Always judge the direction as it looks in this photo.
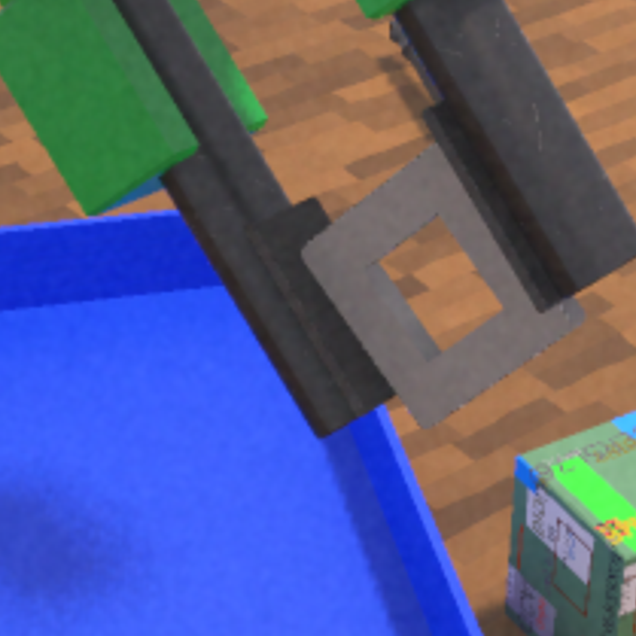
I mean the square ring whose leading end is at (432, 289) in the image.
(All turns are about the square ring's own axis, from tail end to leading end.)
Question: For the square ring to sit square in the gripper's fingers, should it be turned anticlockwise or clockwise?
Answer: clockwise
